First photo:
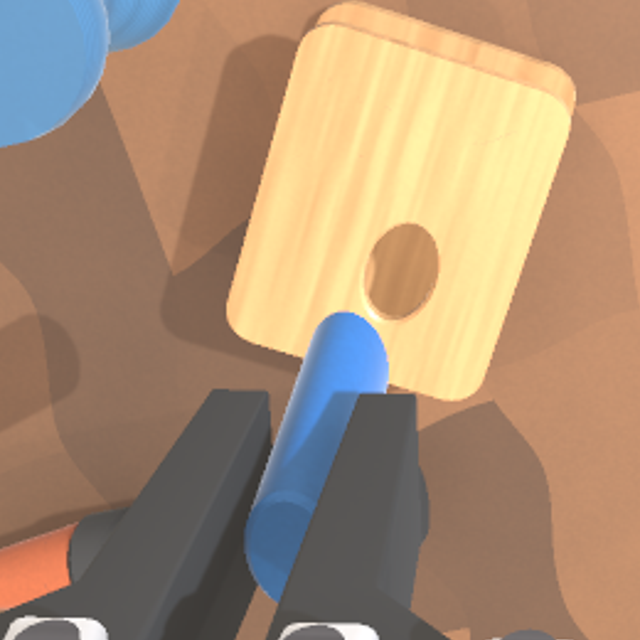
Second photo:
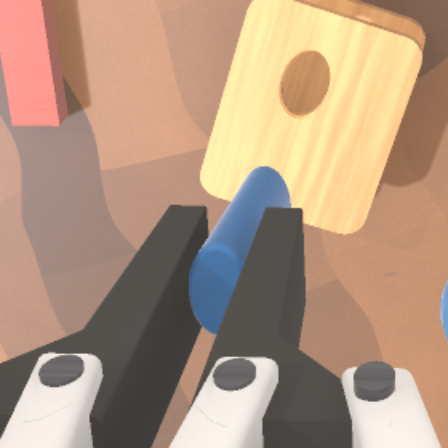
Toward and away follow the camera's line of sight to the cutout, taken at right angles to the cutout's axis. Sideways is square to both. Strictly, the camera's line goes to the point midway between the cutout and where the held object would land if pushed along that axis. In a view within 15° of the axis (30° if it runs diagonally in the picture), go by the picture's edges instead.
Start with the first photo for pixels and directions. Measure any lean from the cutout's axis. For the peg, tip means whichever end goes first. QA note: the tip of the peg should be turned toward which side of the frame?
Right
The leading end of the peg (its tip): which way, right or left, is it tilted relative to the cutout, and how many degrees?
Left, 4°
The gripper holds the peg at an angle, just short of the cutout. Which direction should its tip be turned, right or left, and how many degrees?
Right, 4 degrees
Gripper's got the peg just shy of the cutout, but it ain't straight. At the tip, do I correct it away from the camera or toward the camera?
Away
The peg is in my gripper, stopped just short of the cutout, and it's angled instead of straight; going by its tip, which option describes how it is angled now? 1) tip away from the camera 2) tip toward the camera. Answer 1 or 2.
2
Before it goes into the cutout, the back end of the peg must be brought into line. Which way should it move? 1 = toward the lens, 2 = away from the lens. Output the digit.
1
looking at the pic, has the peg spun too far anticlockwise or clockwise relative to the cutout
anticlockwise
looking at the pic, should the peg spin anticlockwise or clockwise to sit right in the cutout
clockwise
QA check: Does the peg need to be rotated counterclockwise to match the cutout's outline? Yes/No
No
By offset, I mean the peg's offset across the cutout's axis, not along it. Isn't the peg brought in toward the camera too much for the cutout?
Yes
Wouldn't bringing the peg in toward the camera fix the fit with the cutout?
No
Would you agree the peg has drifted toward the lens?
Yes
